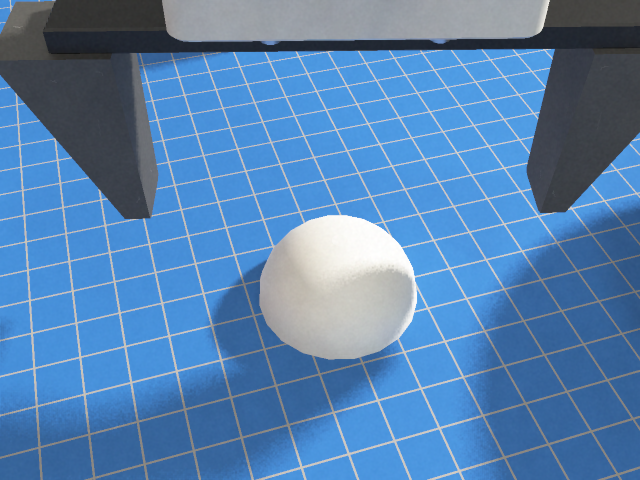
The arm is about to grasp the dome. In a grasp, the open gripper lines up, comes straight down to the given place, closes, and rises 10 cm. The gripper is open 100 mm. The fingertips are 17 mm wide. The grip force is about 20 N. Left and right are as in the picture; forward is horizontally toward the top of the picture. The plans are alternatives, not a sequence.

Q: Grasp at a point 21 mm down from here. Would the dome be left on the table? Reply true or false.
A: true

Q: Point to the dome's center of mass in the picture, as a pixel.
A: [338, 274]

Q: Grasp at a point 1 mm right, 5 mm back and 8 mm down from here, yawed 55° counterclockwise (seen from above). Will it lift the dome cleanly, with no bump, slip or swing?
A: No
